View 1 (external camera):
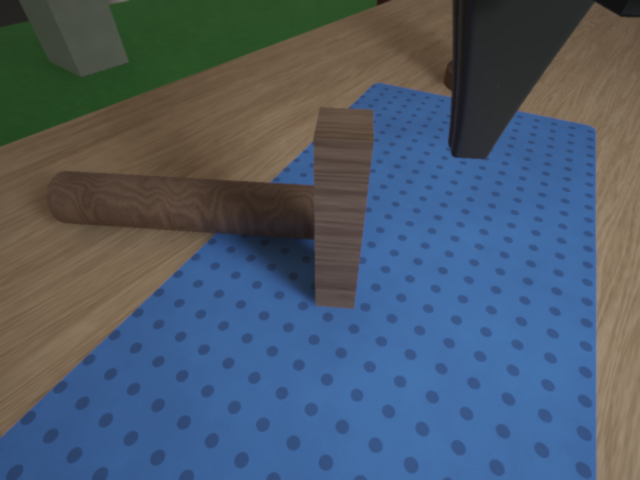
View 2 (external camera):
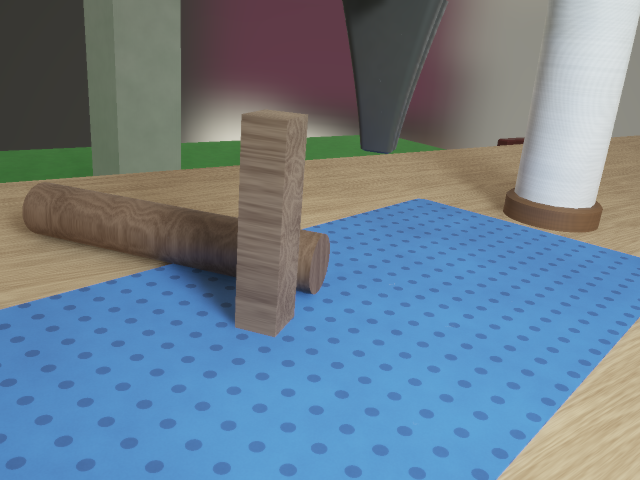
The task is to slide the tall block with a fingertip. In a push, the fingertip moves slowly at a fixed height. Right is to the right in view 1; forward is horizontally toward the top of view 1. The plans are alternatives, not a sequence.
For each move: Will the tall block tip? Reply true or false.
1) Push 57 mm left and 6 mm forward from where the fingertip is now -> true
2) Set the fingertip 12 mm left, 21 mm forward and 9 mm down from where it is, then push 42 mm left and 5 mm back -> true
